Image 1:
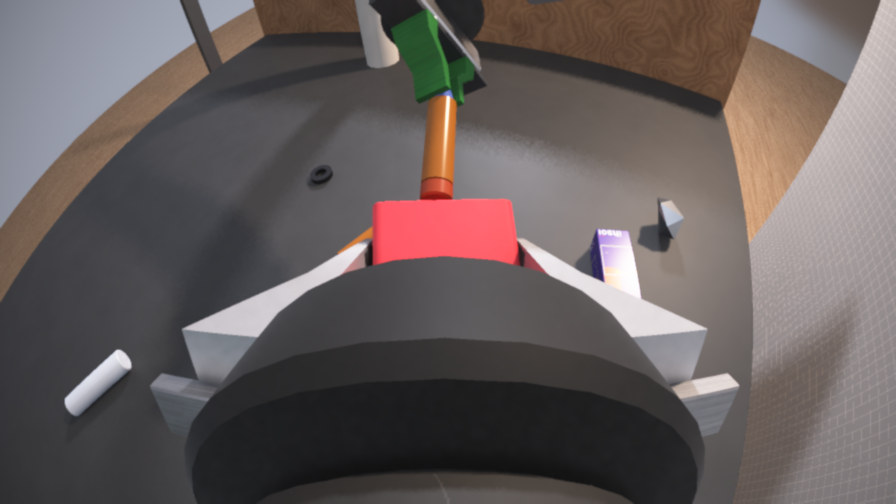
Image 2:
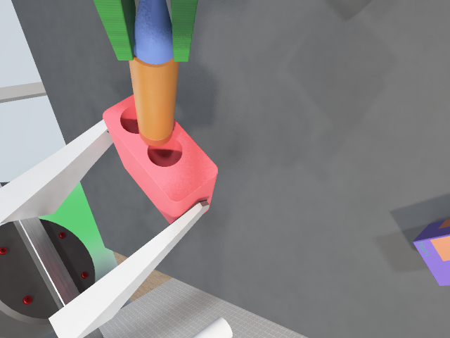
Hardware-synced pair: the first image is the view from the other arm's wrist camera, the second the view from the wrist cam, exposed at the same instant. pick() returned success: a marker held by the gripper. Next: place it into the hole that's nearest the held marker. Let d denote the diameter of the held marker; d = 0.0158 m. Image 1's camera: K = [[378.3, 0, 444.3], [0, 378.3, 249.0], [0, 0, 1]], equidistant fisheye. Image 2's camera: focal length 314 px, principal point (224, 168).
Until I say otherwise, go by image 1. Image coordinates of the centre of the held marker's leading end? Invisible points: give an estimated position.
(436, 200)

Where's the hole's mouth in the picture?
(453, 212)

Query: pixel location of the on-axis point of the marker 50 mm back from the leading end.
(441, 119)

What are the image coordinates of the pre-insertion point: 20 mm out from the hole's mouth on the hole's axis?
(450, 175)

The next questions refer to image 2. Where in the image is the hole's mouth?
(165, 151)

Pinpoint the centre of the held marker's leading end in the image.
(156, 131)

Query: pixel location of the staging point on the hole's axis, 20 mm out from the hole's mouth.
(162, 130)

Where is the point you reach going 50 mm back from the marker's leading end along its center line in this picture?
(154, 67)

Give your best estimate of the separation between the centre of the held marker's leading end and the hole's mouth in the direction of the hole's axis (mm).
6.7 mm

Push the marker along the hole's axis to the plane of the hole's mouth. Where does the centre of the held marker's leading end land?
(157, 138)

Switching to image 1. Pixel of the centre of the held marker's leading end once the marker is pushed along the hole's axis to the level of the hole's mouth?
(436, 213)

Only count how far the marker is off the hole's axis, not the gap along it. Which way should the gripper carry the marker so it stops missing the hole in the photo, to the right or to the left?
It should carry it to the right.

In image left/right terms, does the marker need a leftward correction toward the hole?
No

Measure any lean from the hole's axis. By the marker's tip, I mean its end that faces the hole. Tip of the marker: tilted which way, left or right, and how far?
7° to the left

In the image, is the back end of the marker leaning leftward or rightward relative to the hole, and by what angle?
Rightward, 7°

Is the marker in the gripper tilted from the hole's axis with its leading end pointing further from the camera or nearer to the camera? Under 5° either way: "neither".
neither
